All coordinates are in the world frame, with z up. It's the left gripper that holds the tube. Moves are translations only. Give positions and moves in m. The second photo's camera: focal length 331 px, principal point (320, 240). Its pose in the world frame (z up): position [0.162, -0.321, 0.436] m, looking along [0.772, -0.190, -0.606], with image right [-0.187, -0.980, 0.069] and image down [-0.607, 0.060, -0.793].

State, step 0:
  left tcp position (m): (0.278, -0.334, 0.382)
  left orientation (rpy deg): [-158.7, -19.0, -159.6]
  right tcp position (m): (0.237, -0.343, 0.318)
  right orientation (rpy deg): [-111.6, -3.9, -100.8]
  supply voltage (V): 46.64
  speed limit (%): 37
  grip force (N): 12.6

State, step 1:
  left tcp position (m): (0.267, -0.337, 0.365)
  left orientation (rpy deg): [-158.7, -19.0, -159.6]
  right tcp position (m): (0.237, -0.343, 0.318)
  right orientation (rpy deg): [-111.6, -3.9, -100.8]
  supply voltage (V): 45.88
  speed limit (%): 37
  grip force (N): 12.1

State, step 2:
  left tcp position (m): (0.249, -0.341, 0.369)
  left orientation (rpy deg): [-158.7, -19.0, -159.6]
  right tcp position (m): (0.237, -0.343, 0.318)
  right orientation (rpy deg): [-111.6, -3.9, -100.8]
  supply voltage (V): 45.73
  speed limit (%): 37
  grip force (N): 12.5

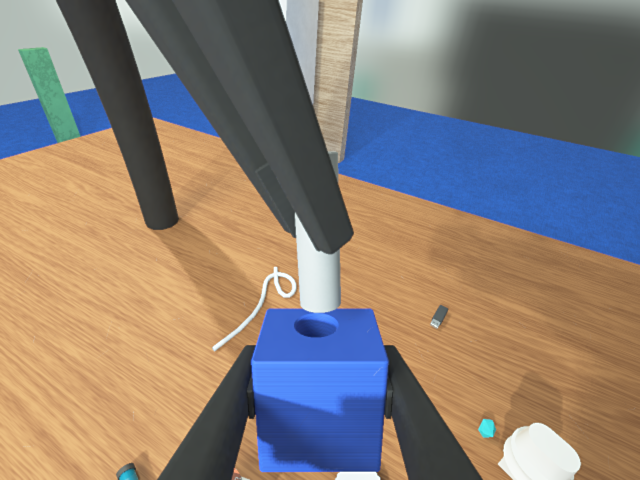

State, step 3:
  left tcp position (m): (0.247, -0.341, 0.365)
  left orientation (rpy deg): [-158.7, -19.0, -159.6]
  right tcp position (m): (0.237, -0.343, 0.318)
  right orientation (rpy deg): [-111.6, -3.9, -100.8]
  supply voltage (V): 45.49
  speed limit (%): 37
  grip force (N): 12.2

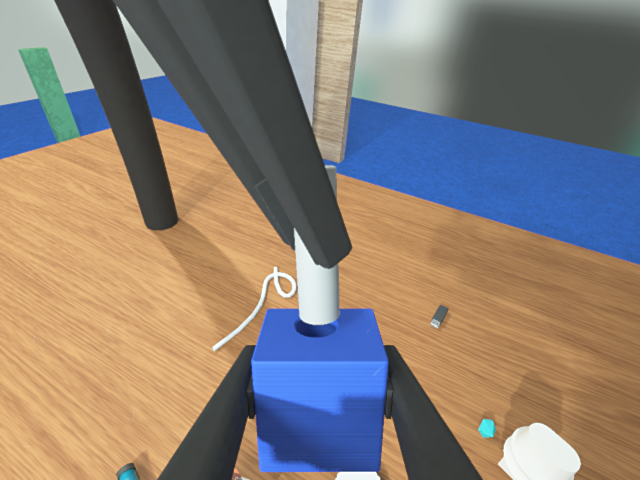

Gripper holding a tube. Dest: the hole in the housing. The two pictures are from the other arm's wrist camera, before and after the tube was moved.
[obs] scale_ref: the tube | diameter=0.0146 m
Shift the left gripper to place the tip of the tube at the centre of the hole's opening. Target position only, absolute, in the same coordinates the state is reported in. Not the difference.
(0.247, -0.340, 0.359)
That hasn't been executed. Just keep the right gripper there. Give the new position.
(0.237, -0.343, 0.318)
